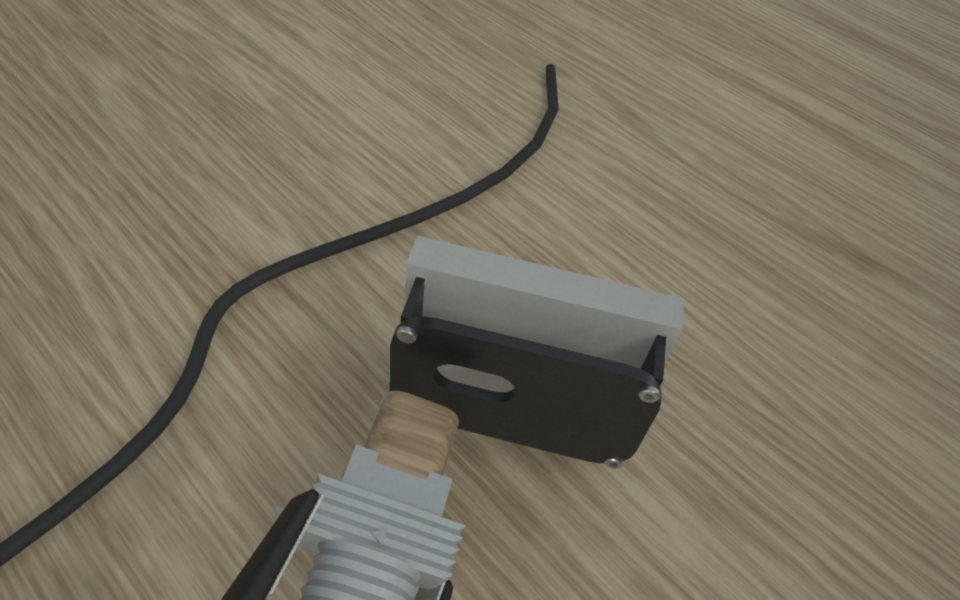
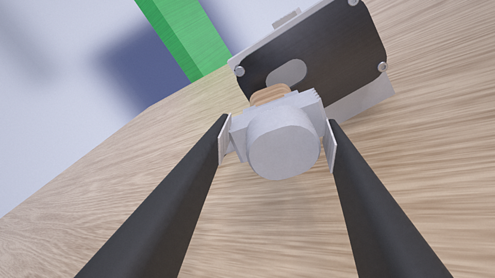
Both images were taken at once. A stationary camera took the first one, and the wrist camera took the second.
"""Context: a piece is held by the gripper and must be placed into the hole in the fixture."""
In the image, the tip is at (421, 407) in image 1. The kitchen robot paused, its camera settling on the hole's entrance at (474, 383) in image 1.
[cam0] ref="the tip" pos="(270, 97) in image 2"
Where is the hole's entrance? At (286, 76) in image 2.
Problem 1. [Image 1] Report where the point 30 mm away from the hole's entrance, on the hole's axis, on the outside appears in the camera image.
(451, 464)

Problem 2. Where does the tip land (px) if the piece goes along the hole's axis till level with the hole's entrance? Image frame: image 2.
(269, 92)

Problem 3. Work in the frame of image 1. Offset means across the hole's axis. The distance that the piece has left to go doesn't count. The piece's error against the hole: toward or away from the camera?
Away

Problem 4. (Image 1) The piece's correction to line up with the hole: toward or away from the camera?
Toward

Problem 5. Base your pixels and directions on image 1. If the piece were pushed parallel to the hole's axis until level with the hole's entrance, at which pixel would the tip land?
(431, 377)

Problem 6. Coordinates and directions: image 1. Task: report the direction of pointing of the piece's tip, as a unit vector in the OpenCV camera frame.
[0.25, -0.78, 0.58]

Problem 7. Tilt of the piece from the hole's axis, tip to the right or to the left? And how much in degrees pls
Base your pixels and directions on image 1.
0.8° right

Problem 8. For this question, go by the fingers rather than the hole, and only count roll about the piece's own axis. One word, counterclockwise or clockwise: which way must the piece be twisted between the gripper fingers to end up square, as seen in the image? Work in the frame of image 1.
clockwise

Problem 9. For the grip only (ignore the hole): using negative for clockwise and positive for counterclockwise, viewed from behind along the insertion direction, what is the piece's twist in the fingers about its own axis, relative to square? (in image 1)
21.5°

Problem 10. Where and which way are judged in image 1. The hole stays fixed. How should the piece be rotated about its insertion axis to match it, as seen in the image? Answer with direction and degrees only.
counterclockwise 10.8 degrees

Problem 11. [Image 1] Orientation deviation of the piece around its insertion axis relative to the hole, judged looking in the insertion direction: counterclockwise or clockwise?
clockwise

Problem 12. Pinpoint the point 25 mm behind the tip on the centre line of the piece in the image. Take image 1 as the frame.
(397, 479)

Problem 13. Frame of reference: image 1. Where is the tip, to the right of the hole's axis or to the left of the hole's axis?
Left

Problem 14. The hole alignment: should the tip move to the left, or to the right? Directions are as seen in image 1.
Right

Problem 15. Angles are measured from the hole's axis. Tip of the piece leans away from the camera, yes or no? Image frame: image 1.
No

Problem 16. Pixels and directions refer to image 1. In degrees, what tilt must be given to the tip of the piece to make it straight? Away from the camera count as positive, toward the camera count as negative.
+4.6°

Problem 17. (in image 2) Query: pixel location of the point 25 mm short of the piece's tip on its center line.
(274, 112)
